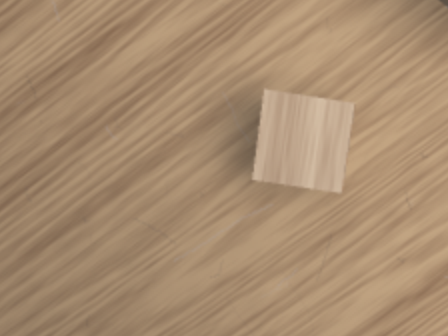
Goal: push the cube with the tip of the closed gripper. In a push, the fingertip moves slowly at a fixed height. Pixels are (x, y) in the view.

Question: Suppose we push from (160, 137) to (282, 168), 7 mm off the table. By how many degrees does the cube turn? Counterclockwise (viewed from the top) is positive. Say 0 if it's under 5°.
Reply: 46

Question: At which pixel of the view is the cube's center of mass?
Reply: (306, 142)

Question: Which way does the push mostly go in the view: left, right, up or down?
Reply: right
